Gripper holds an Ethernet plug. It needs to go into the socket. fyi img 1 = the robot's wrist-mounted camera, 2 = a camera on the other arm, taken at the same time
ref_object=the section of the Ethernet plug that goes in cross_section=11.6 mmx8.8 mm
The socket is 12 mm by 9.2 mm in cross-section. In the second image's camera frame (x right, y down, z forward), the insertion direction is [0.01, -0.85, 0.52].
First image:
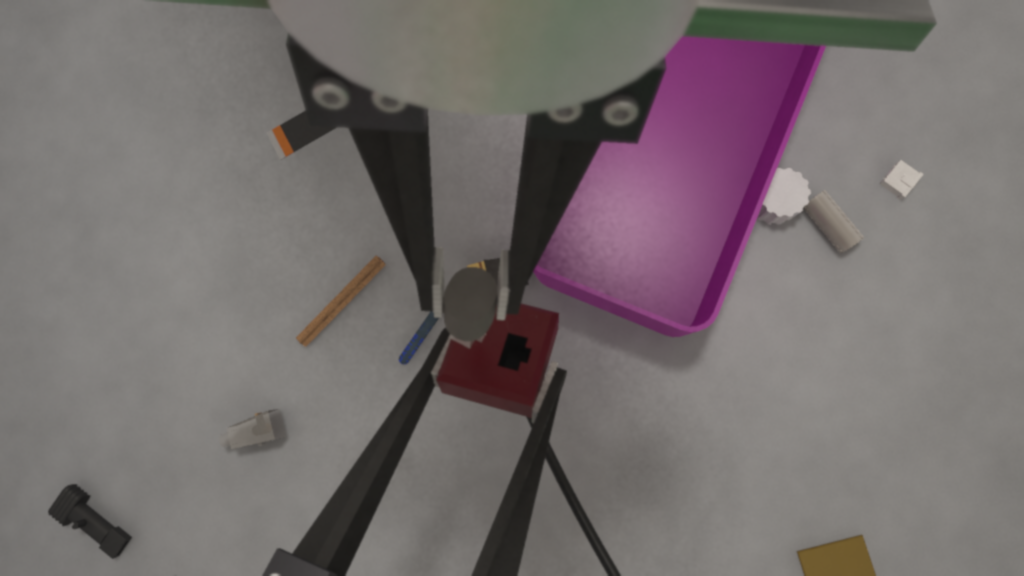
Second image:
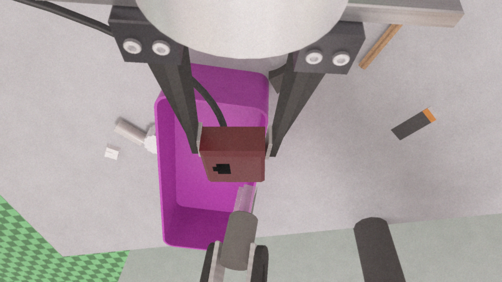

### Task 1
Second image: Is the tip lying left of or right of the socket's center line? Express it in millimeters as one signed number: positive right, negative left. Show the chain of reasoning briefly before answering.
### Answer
Tip at [249, 190], socket at [223, 169]
Gap along the axis ≈ 12.2 mm
Pushed straight in, it lands at [249, 168]
Its miss has a component of 26.1 px right
Scale that way ≈ 1.92 px/mm
Offset = 26.1 / 1.92 = 13.6 mm
=> 13.6
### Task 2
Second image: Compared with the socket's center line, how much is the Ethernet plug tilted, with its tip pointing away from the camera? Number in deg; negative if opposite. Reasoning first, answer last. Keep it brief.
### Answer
If it were straight, the Ethernet plug would be seen about 67° from end-on
It's seen about 61° from end-on
Its rear end leans 67 - 61 = 6° closer to the camera, so its tip points farther from the camera
=> 6
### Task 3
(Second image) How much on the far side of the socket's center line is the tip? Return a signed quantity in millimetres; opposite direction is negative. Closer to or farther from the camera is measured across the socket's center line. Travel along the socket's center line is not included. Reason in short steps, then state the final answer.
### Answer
The second image: tip at [249, 190], socket at [223, 169]
The first image: tip at [469, 327], socket at [512, 351]
Let g be the gap along the axis, d the offset away from the second image's camera, and s the offset to the right in the second image
s ≈ 13.5 mm
In the second image it looks 10.0 mm out along the axis: 0.89 g + 0.45 d - 0.02 s = 10.0
In the first image it looks 9.0 mm out along the axis: 0.35 g + 0.83 d + 0.43 s = 9.0
Solving: g = 12.2 mm, d = -1.3 mm
=> -1.3
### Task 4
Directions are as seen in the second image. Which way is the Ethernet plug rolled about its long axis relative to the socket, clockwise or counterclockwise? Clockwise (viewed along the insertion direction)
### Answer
clockwise
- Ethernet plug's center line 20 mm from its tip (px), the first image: [469, 310]
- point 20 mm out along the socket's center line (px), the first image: [510, 328]
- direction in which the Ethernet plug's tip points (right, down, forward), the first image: [-0.08, 0.29, 0.95]
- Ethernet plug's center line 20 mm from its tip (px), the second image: [241, 228]
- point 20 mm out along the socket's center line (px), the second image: [221, 205]
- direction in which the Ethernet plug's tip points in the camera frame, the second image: [0.17, -0.77, 0.61]
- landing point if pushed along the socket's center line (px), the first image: [472, 341]
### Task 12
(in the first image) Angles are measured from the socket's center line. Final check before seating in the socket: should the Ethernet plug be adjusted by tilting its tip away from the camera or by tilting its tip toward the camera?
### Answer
It should be adjusted by tilting its tip 10° toward the camera.
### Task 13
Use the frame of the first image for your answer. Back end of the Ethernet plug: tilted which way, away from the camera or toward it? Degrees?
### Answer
Toward the camera, 10°
